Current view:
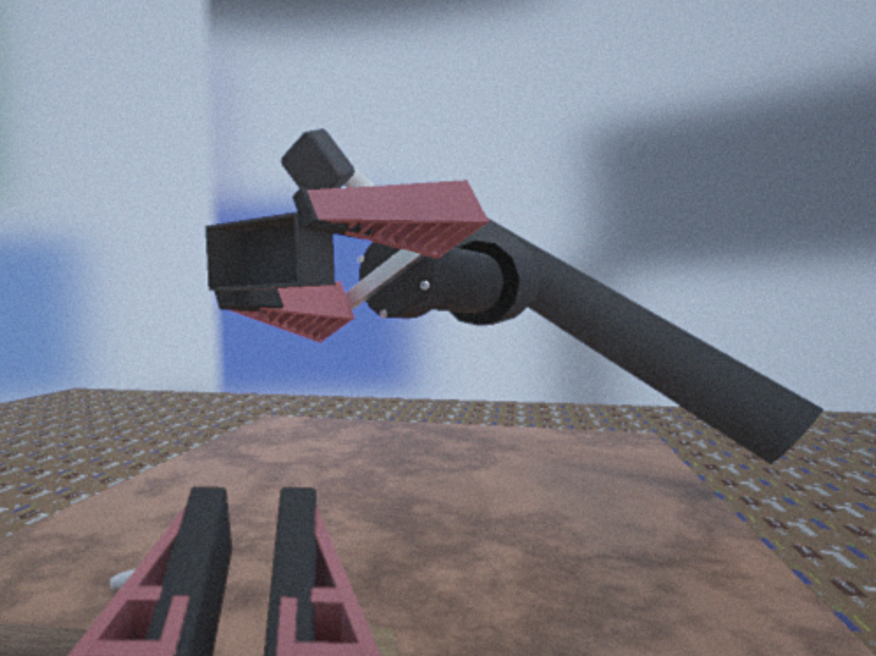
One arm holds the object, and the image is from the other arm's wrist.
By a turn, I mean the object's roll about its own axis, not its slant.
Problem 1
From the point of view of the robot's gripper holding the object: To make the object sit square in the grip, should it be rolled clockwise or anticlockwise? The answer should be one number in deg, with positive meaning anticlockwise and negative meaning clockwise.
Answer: -29

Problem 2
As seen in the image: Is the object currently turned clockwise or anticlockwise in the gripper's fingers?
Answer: Clockwise

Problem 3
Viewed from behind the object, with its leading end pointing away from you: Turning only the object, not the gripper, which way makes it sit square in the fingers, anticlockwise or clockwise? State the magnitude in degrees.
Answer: Clockwise, 29°

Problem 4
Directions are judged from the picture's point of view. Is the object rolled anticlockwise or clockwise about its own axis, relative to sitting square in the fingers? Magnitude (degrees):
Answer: Clockwise, 29°

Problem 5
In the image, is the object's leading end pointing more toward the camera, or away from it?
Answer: Toward
